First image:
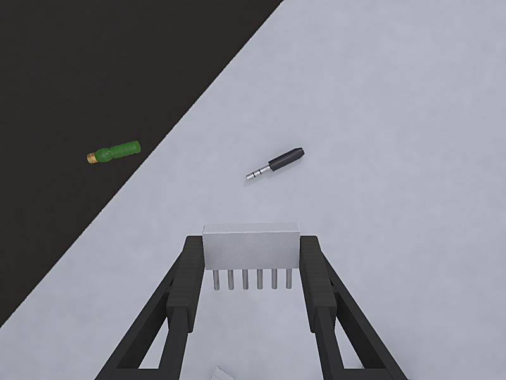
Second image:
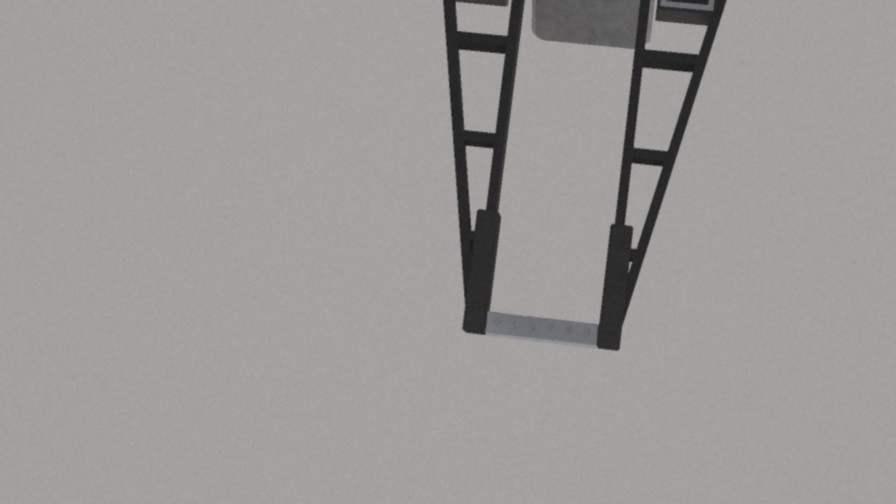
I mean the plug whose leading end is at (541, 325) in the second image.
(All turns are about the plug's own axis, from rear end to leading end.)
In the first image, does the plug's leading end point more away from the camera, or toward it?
Away

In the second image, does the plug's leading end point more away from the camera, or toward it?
Toward

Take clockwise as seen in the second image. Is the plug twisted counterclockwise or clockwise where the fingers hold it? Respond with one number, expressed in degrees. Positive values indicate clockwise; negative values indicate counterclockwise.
0
